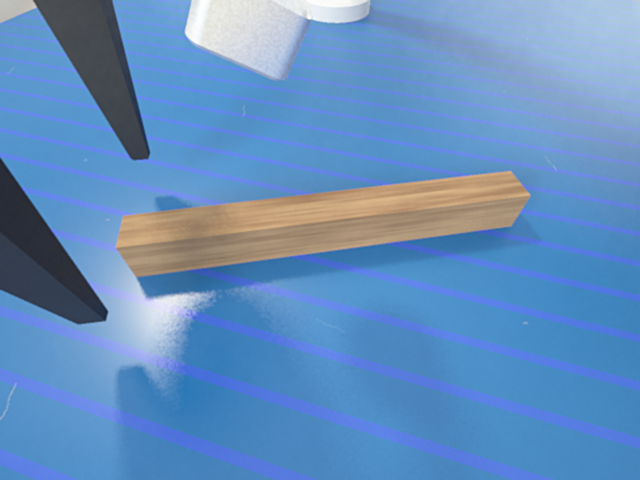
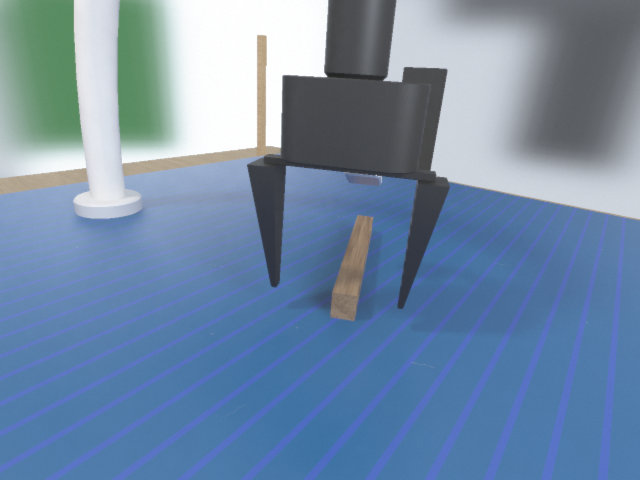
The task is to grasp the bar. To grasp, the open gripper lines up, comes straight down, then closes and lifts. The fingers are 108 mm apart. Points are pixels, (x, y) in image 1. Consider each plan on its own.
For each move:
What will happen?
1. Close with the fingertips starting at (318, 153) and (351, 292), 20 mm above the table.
It's held firmly, and lifts cleanly.
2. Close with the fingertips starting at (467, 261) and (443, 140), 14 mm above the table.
It swings in the fingers, since they grip too far from its center of mass.
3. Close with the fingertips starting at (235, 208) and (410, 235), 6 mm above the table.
A finger hits the bar on the way in.
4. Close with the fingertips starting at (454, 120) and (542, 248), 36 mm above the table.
The fingers miss it, and close on air.
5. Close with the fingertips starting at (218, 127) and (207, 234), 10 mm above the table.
A finger hits the bar on the way in.
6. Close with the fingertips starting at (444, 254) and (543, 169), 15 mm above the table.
It slips out as the fingers close.
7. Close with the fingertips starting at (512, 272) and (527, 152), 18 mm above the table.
It slips out as the fingers close.
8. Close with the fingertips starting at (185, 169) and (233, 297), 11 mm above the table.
It swings in the fingers, since they grip too far from its center of mass.
